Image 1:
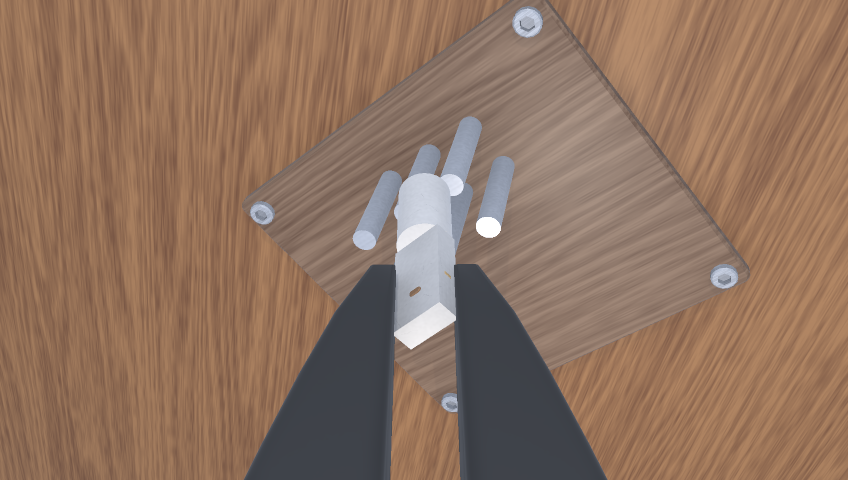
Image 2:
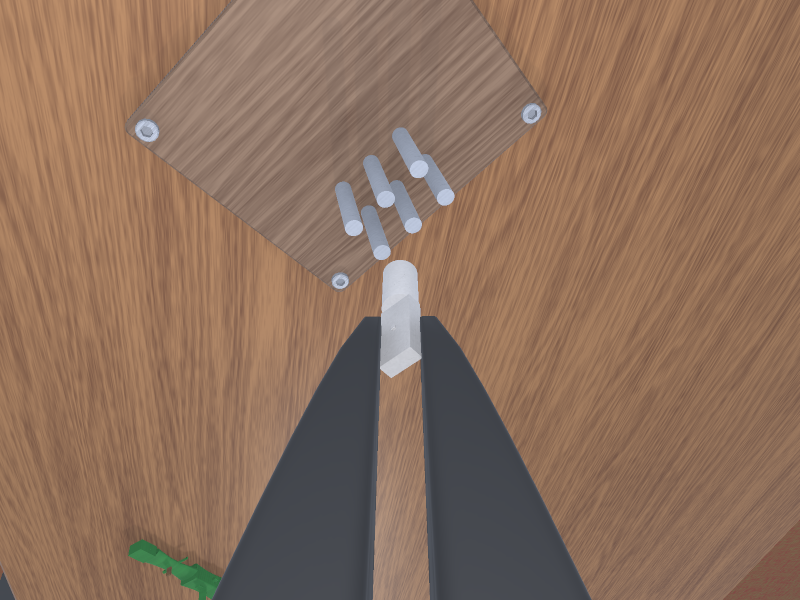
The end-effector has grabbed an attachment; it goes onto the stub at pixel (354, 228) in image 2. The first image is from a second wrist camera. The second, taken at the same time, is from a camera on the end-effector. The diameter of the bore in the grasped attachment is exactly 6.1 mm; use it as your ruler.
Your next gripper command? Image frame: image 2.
Swing the attachment's rear end 11° to the right and 4° further from the camera, pivoting on its leading end. Move the attachment 9.3 mm to the left and 15.6 mm nearer to the camera. Then guide it straight on.
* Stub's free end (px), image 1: (488, 227)
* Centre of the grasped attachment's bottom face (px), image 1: (424, 194)
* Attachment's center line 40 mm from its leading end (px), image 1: (424, 321)
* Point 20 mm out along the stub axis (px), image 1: (474, 280)
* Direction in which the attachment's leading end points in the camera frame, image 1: [0.00, -0.59, 0.81]
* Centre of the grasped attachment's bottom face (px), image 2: (400, 274)
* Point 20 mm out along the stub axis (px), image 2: (363, 262)
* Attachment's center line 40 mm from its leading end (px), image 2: (400, 359)
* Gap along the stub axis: 9.3 mm
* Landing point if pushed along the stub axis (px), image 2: (394, 258)
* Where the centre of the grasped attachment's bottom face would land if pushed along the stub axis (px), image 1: (432, 172)

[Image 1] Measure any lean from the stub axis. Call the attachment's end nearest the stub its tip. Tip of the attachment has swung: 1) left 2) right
1

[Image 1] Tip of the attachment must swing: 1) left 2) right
2

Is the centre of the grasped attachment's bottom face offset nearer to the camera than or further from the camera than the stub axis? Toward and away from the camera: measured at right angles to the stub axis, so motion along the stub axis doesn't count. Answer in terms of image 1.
Nearer

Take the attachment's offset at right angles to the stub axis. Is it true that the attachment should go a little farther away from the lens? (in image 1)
Yes
